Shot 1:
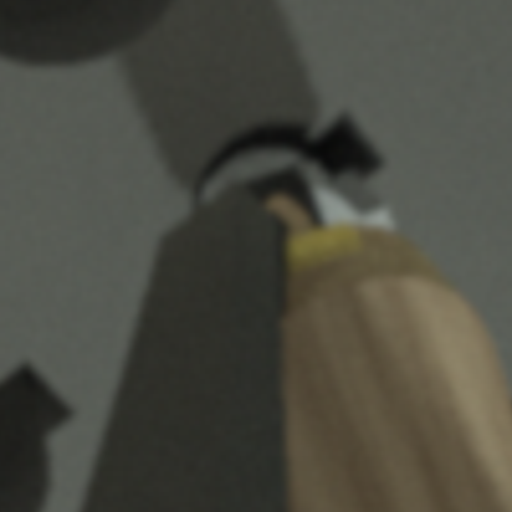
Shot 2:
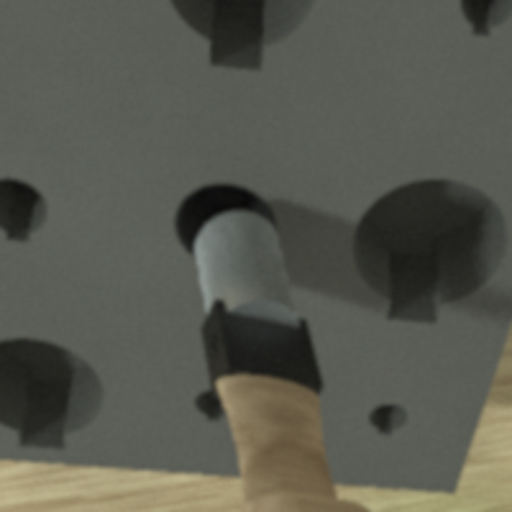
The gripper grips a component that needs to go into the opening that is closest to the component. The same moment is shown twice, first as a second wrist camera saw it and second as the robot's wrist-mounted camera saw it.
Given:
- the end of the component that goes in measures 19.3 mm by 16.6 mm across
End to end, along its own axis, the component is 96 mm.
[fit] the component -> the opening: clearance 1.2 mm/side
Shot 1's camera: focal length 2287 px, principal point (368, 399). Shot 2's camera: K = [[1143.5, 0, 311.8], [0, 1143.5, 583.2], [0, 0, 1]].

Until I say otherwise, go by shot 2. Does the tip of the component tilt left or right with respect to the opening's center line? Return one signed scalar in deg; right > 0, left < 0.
-10

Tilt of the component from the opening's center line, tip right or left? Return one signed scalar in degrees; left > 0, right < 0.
10

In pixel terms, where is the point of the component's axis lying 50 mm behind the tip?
(276, 428)

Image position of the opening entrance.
(225, 226)

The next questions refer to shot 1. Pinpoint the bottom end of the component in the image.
(268, 220)

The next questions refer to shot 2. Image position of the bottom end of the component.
(236, 244)

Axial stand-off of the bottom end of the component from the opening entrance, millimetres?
7.7 mm

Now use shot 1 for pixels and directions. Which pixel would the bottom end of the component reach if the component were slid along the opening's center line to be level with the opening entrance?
(254, 201)

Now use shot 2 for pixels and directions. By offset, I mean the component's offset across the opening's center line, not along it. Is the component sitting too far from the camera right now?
No

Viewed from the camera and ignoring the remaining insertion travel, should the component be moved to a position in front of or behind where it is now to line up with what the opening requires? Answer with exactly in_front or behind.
behind

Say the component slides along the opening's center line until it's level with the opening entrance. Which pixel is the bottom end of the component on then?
(237, 220)

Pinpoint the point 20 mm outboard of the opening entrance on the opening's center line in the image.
(221, 292)

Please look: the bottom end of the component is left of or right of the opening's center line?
Right

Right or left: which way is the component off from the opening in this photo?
It's off to the right.

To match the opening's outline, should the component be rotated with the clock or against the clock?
against

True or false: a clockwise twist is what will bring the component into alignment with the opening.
False

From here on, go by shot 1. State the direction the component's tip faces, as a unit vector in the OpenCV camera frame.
[-0.14, -0.25, 0.96]

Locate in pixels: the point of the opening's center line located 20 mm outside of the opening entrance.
(319, 259)

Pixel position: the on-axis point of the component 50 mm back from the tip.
(320, 312)

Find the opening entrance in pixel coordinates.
(279, 205)

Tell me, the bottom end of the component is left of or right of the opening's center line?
Left

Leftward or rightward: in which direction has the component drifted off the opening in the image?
Leftward
